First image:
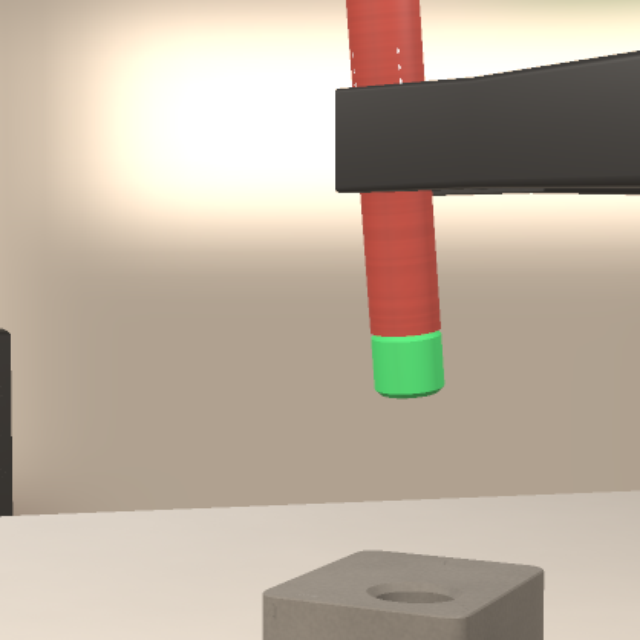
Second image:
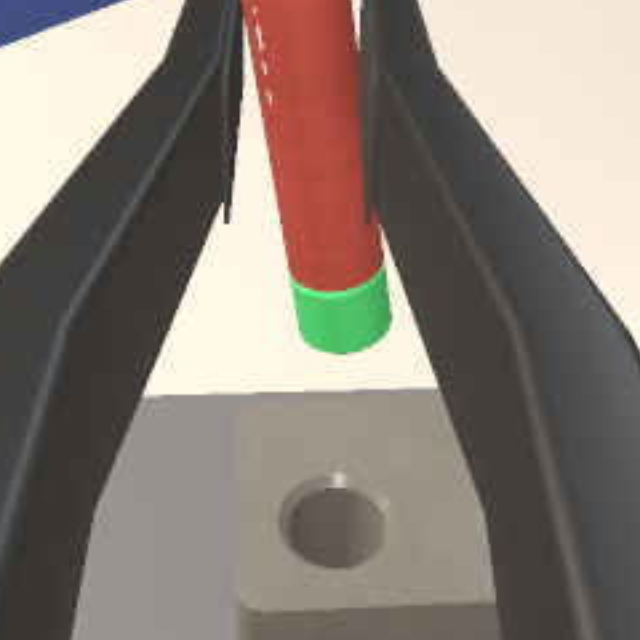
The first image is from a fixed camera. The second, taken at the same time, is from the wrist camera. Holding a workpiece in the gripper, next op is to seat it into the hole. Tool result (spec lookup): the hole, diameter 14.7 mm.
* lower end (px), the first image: (409, 391)
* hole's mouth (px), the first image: (414, 592)
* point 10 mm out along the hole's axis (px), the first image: (415, 537)
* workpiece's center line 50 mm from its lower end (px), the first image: (390, 112)
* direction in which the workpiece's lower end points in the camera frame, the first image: [0.09, 0.98, 0.18]
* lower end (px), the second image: (346, 326)
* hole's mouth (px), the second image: (337, 520)
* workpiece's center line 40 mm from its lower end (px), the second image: (307, 70)
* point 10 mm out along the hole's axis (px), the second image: (339, 472)
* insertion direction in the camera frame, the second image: [-0.04, 0.87, 0.49]
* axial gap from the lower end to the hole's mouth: 36.4 mm
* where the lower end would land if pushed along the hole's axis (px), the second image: (336, 514)
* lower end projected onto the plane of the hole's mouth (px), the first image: (409, 591)
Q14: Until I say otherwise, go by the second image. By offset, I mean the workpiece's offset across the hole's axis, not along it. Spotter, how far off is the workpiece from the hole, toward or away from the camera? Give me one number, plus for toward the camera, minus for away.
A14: -1.1 mm
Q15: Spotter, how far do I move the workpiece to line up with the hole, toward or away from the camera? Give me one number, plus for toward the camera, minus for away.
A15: +1.1 mm
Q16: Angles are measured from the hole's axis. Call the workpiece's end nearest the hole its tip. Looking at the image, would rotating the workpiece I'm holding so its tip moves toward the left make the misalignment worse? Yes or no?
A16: No
